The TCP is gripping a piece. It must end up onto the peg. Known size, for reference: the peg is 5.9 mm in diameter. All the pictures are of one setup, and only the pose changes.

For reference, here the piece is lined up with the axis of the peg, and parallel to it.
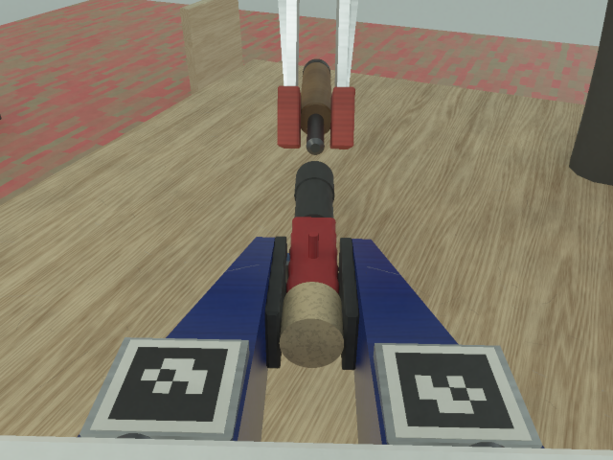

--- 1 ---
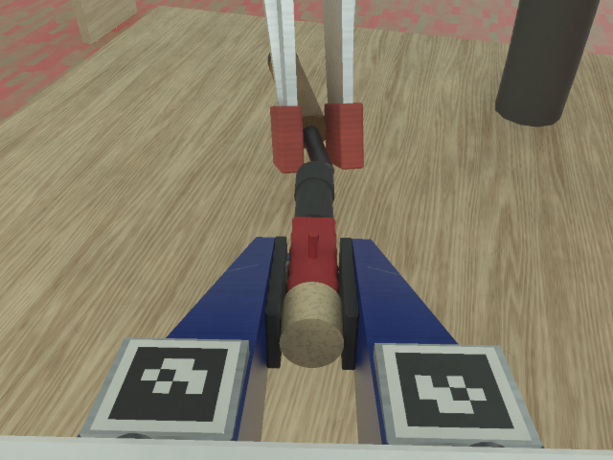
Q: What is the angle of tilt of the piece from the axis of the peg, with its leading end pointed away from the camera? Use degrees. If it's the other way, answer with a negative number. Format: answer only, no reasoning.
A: 10
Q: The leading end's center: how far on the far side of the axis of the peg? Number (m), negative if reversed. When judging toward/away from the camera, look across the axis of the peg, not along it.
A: -0.002
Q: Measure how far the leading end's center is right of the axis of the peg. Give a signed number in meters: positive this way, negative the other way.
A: -0.003
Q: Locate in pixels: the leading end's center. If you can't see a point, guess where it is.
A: (314, 178)
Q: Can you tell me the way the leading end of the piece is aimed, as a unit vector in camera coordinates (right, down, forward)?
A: [0.02, -0.50, 0.87]
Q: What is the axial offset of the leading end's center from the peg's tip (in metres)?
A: 0.003
